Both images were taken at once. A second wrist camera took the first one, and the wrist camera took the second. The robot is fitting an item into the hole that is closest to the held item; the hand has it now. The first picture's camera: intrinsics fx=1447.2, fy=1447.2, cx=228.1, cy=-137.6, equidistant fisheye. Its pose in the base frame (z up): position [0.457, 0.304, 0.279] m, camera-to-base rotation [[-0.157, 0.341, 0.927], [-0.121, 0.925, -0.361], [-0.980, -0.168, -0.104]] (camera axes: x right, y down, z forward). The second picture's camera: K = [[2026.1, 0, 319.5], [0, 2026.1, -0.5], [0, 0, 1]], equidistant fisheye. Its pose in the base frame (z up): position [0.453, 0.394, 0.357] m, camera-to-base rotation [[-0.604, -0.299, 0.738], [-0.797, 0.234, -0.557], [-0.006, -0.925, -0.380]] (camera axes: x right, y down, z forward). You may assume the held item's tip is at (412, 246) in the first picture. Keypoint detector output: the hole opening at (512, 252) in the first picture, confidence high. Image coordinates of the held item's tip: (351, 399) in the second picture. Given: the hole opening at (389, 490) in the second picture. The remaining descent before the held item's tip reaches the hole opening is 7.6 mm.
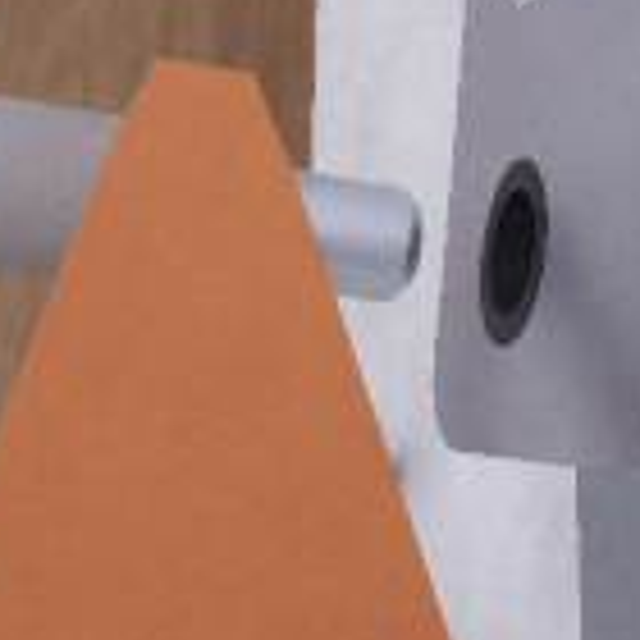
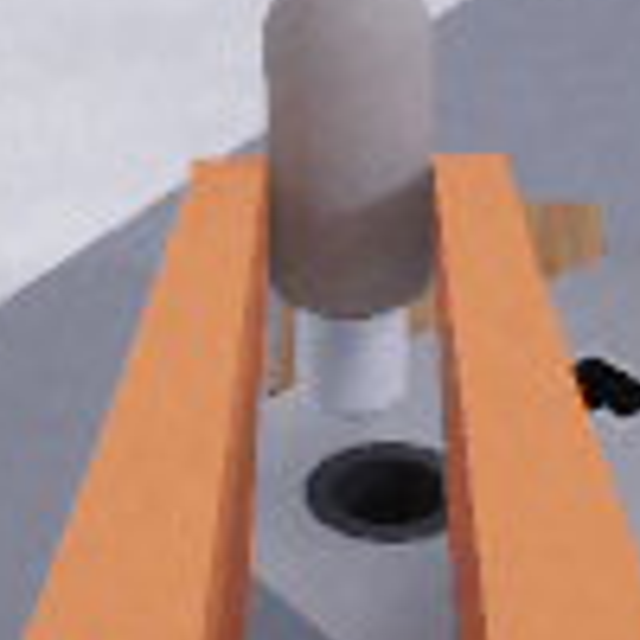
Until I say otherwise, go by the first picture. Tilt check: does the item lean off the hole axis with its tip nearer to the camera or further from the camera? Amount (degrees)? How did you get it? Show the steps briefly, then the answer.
If it were straight, the item would be seen about 75° from end-on
It's seen about 77° from end-on
Its rear end leans 77 - 75 = 2° further from the camera, so its tip points nearer to the camera
Final answer: 2° nearer
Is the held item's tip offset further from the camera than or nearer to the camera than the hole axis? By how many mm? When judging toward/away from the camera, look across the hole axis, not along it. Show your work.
The first picture: tip at (412, 246), hole at (512, 252)
The second picture: tip at (351, 399), hole at (389, 490)
Let g be the gap along the axis, d the offset away from the first picture's camera, and s the offset downward in the first picture
s ≈ 0.5 mm
In the first picture it looks 9.4 mm out along the axis: 0.94 g + 0.33 d = 9.4
In the second picture it looks -4.0 mm across the axis (right is positive): -0.53 d - 0.85 s = -4.0
Solving: g = 7.6 mm, d = 6.7 mm
Final answer: 6.7 mm further
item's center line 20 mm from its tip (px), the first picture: (202, 216)
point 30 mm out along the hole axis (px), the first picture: (187, 211)
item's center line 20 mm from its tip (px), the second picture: (350, 223)
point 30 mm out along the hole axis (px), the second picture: (393, 233)
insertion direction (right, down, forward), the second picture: [0.01, 0.93, 0.38]
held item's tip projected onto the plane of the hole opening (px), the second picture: (351, 459)
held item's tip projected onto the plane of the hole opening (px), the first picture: (488, 255)
